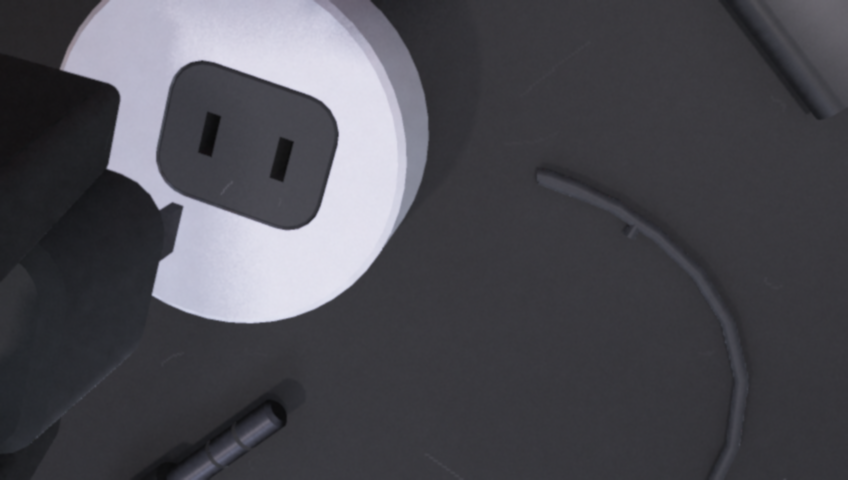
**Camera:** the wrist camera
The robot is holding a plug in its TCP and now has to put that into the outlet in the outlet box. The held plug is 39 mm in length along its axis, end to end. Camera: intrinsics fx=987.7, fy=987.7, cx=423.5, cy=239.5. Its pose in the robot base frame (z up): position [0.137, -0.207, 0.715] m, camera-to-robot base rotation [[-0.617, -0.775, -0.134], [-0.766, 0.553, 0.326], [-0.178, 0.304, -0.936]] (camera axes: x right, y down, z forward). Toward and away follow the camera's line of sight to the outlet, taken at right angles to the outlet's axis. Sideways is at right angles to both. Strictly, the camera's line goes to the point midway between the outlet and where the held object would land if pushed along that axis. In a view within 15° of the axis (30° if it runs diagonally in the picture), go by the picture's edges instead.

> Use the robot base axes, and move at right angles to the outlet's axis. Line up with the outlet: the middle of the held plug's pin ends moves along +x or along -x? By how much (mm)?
-x, 1.2 mm
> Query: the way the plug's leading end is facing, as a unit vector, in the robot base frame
[-0.01, 0.01, -1.00]
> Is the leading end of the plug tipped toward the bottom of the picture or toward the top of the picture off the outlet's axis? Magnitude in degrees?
Down, 0.5°
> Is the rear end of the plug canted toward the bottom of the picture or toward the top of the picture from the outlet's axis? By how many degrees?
Up, 0.5°
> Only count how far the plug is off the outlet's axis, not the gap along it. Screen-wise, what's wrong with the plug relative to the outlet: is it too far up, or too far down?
It's too far up on the screen.
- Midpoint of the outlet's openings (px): (245, 147)
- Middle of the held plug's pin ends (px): (126, 209)
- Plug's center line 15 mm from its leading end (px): (64, 245)
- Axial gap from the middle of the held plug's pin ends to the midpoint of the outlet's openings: 40.9 mm
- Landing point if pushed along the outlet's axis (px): (242, 140)
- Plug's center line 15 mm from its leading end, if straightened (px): (64, 246)
